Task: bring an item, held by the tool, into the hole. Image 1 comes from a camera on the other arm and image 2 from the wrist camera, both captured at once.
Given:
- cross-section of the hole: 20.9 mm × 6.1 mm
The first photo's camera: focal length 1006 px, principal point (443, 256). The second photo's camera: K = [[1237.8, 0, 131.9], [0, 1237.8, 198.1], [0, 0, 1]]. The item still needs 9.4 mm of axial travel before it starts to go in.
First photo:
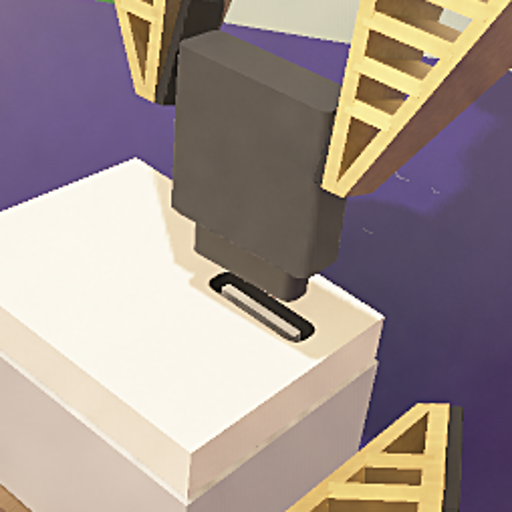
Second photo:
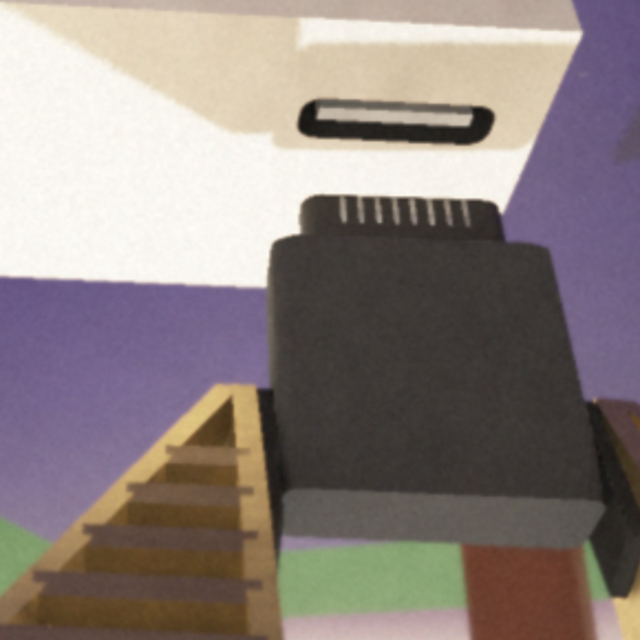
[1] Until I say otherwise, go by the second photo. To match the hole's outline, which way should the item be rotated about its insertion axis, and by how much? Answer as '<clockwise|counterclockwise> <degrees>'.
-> clockwise 3
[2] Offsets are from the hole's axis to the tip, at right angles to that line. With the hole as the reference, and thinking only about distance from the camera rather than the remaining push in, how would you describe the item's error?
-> Further from the camera than the target
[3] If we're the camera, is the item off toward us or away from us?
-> away from us
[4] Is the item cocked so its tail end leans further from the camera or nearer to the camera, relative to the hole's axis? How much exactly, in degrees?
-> nearer, 2 degrees
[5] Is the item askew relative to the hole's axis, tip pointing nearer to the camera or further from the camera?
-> further
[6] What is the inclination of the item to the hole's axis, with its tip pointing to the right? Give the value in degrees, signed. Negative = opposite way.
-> 2
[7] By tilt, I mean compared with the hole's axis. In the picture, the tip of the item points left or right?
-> right
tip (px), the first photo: (249, 270)
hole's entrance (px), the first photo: (261, 306)
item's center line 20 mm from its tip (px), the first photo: (260, 160)
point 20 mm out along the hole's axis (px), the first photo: (273, 207)
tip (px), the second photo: (397, 213)
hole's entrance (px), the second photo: (395, 122)
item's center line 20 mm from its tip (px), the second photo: (418, 375)
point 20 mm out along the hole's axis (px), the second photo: (422, 272)
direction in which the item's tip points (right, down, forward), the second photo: [0.05, -0.75, 0.66]
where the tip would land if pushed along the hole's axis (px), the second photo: (386, 146)
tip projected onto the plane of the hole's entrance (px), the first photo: (244, 315)
